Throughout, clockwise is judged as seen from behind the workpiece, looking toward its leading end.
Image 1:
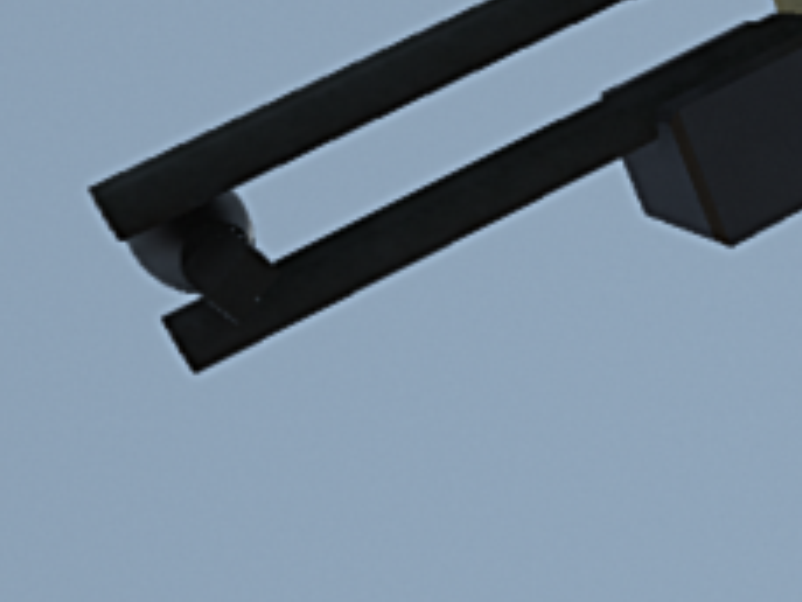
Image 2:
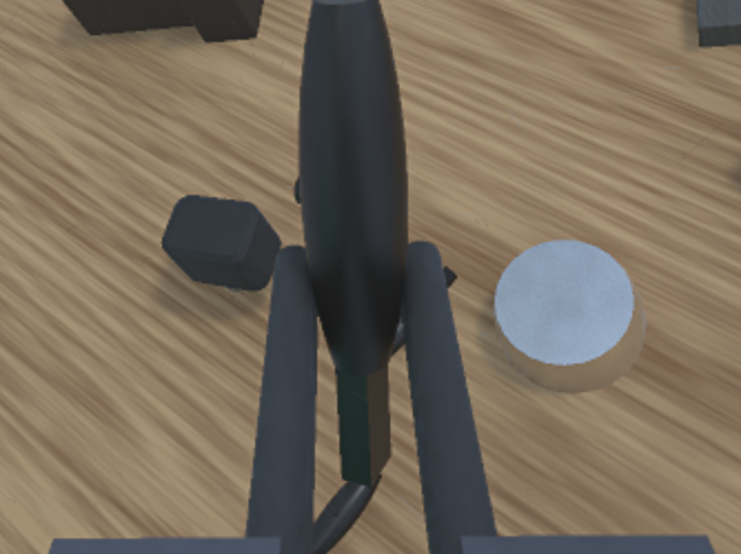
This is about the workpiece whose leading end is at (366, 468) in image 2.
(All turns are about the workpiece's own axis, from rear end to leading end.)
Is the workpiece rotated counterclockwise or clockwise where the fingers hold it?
Clockwise
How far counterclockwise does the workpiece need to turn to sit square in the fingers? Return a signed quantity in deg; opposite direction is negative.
24.1
